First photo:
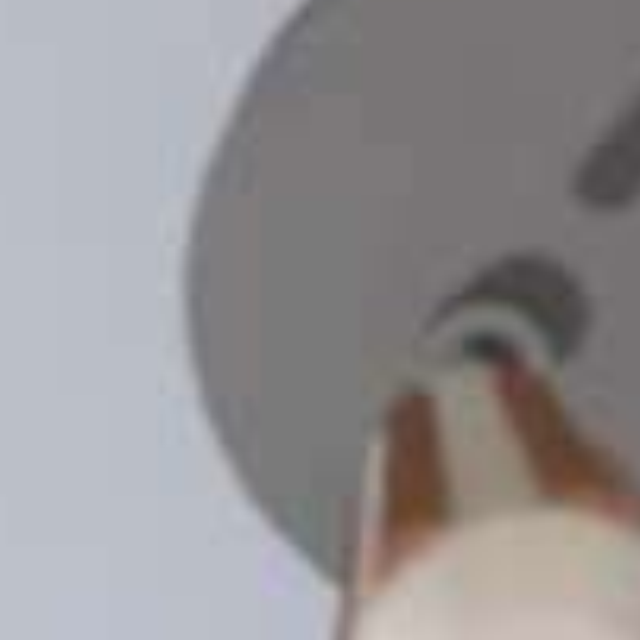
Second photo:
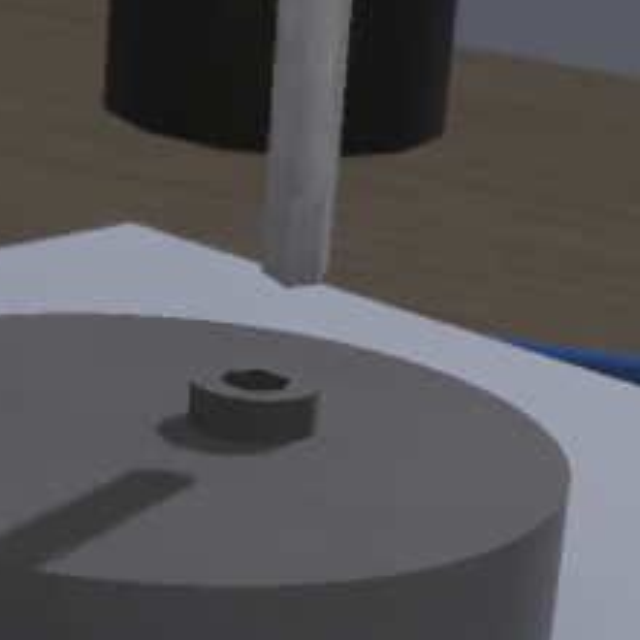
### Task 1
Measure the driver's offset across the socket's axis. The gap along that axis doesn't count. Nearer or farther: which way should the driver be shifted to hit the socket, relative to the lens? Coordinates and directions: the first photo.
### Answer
Farther
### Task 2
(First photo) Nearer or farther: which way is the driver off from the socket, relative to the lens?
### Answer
Nearer
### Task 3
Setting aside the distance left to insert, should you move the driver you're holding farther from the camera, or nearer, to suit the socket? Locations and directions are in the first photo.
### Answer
Farther
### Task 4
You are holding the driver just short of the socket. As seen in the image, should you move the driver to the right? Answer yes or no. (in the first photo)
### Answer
Yes
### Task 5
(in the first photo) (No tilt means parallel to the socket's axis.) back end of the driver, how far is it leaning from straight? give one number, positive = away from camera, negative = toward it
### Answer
-18.9°
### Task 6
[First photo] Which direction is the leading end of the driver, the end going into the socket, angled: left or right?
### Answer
left
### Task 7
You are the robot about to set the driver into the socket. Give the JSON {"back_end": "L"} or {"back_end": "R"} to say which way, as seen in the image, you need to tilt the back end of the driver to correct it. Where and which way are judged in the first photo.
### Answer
{"back_end": "L"}
